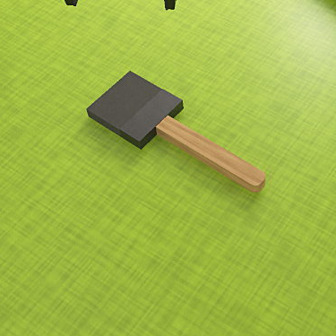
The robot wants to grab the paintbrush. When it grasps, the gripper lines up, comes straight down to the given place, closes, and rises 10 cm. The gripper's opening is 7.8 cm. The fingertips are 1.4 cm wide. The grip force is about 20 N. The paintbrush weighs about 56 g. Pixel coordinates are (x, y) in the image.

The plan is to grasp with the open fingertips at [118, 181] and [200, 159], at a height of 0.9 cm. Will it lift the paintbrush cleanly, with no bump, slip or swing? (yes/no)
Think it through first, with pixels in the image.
Way in: a finger hits the paintbrush at [198, 151].
Answer: no
